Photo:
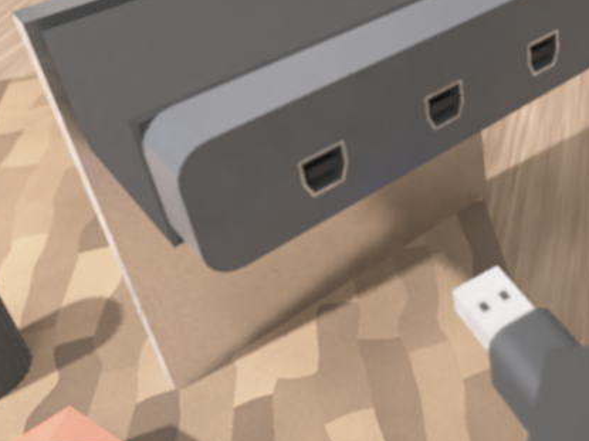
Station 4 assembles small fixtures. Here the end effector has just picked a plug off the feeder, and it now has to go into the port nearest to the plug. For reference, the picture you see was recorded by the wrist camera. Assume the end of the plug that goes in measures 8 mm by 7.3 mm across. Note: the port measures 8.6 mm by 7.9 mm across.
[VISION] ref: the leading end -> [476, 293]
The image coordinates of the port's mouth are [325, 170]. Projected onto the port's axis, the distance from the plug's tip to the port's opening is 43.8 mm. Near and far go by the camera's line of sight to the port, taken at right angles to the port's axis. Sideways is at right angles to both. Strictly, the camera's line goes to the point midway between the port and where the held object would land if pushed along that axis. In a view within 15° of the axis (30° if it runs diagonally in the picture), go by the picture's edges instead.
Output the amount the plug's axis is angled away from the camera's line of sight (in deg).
54°
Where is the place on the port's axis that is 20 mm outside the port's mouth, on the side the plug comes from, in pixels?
[387, 220]
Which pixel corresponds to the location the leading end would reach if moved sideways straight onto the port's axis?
[476, 293]
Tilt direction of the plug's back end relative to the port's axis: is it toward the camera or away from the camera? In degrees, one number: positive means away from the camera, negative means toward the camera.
-3
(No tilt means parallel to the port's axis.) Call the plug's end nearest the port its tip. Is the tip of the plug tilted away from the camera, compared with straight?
Yes
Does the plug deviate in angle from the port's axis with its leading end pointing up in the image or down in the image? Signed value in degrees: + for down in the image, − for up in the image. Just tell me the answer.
-9
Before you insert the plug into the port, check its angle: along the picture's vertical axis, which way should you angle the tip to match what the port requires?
Down
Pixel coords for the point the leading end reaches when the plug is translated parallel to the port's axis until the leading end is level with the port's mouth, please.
[324, 170]
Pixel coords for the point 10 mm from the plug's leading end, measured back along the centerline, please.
[511, 336]
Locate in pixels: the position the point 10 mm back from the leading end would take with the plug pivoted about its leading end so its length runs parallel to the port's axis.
[520, 329]
